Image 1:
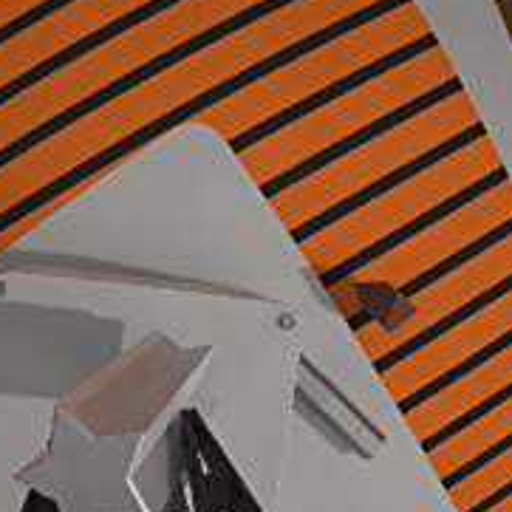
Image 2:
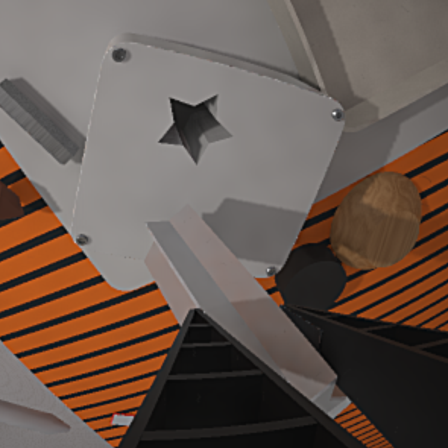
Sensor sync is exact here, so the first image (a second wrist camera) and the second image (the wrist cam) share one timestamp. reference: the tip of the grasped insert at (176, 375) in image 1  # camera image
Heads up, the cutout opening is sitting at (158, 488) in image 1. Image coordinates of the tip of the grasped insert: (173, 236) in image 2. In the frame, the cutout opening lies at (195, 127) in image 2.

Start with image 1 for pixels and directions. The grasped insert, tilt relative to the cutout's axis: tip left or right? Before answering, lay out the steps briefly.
Tip at (176, 375)
50 mm back along its center line: (134, 423)
If it were straight, that would be at (196, 417)
The difference has a component of 61.2 px left
At about 4.46 px/mm, that's 61.2 / 4.46 = 13.7 mm
Its rear end leans asin(13.7 / 50) = 16° that way, so its tip points right
So: right
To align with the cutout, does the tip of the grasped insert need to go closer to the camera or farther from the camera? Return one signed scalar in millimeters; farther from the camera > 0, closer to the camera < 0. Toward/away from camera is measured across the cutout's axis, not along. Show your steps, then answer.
Image 1: tip at (176, 375), cutout at (158, 488)
Image 2: tip at (173, 236), cutout at (195, 127)
Let g be the gap along the axis, d the offset away from image 1's camera, and s the offset to the right in image 1
s ≈ 14.9 mm
In image 1 it looks -30.9 mm out along the axis: 0.34 g + 0.94 d - 0.09 s = -30.9
In image 2 it looks 32.6 mm out along the axis: 0.34 g - 0.88 d - 0.32 s = 32.6
Solving: g = 14.7 mm, d = -36.8 mm
So: 36.8
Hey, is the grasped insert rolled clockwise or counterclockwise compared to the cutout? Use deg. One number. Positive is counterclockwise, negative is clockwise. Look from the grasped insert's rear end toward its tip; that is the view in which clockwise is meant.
12
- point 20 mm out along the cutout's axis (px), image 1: (162, 511)
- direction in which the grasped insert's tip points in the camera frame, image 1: [0.23, -0.24, 0.94]
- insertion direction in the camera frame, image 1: [-0.05, -0.21, 0.98]
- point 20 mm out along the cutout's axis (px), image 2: (205, 145)
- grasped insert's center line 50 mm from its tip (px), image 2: (236, 323)
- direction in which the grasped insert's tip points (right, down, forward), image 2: [-0.28, -0.45, 0.85]
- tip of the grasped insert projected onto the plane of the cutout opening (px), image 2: (169, 217)
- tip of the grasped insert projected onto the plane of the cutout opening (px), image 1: (172, 366)
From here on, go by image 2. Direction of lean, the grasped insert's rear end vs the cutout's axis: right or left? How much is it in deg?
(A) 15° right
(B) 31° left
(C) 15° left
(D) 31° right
A
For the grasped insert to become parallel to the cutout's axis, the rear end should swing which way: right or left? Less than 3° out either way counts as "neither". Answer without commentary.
left
